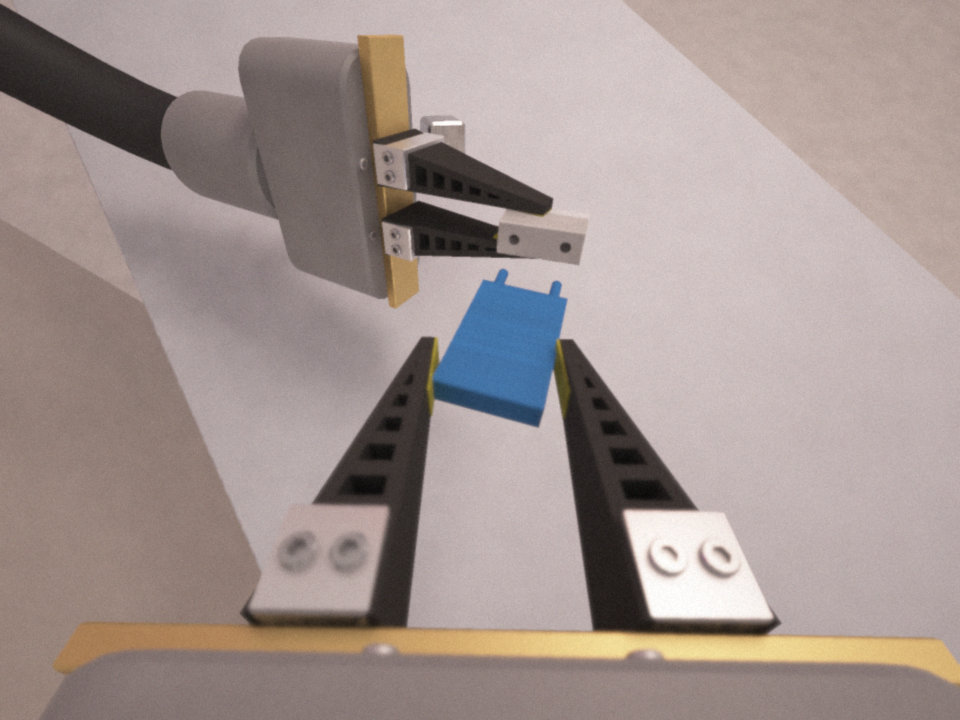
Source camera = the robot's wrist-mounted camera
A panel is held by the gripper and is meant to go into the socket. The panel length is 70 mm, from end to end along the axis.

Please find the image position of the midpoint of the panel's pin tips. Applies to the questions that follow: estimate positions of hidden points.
(530, 278)
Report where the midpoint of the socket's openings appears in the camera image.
(539, 243)
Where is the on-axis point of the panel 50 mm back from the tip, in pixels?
(501, 358)
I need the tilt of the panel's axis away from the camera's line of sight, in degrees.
31°
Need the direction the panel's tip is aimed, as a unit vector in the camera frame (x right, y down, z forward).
[0.27, -0.64, 0.72]
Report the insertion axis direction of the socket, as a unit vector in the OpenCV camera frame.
[0.26, -0.61, 0.75]
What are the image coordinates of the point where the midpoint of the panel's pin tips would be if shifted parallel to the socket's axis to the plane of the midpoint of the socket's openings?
(536, 260)
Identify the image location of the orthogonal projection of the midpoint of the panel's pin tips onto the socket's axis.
(533, 260)
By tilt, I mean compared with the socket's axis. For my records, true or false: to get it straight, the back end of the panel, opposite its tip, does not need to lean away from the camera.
True
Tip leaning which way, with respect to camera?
Toward the camera.
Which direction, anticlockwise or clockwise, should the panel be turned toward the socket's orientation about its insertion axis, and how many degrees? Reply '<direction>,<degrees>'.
anticlockwise,3
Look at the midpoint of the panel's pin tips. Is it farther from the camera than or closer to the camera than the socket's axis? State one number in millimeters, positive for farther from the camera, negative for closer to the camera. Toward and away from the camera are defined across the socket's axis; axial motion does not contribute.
+8
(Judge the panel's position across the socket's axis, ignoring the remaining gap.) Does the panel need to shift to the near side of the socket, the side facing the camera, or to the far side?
near
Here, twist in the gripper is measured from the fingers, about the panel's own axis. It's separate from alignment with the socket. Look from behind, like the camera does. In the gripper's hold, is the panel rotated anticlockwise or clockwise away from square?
It's rotated clockwise by 5 degrees.
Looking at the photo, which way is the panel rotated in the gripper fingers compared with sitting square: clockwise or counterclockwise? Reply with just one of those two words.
clockwise
